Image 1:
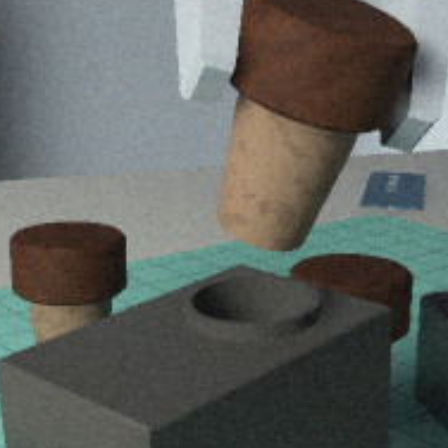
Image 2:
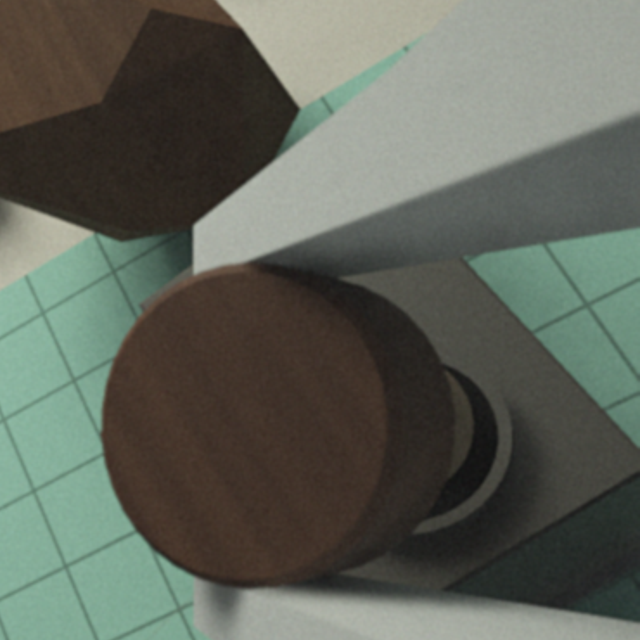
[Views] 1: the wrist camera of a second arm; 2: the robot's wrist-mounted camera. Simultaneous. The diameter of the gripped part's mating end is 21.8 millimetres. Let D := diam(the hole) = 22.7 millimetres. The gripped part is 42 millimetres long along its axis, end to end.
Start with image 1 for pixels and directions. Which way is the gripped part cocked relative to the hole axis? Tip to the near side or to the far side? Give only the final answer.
far side
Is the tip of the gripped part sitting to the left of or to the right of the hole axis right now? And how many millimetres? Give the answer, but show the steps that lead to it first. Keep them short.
Tip at (260, 227), hole at (252, 298)
Gap along the axis ≈ 13.3 mm
Pushed straight in, it lands at (263, 294)
Its miss has a component of 10.9 px right
Scale that way ≈ 5.33 px/mm
Offset = 10.9 / 5.33 = 2.0 mm
Final answer: right, 2.0 mm
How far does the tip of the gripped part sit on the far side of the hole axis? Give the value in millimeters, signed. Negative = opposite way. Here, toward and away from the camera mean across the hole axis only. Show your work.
Image 1: tip at (260, 227), hole at (252, 298)
Image 2: tip at (398, 425), hole at (402, 438)
Let g be the gap along the axis, d the offset away from image 1's camera, and s the offset to the right in image 1
s ≈ 2.1 mm
In image 1 it looks 13.0 mm out along the axis: 0.93 g + 0.37 d = 13.0
In image 2 it looks 0.2 mm across the axis (right is positive): 0.81 d - 0.58 s = 0.2
Solving: g = 13.3 mm, d = 1.8 mm
Final answer: 1.8
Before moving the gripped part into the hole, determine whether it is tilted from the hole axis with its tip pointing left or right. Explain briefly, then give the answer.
Tip at (260, 227)
30 mm back along its center line: (311, 77)
If it were straight, that would be at (255, 63)
The difference has a component of 55.0 px right
At about 5.82 px/mm, that's 55.0 / 5.82 = 9.5 mm
Its back end leans asin(9.5 / 30) = 18° that way, so its tip points left
Final answer: left
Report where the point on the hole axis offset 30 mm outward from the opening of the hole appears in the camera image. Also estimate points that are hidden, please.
(246, 141)
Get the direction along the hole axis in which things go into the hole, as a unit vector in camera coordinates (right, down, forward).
[0.01, 0.93, 0.37]
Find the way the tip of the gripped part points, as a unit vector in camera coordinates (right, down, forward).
[-0.31, 0.83, 0.47]
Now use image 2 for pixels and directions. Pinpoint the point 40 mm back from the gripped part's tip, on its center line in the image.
(242, 425)
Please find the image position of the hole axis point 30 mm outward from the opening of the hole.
(364, 361)
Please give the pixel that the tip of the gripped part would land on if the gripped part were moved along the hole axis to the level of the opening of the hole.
(413, 455)
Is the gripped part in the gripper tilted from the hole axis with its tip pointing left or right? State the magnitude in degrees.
right, 18 deg
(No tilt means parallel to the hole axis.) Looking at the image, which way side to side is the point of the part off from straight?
Right
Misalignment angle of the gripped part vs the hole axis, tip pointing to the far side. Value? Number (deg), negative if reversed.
10
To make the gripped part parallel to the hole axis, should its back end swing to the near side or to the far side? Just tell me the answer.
far side
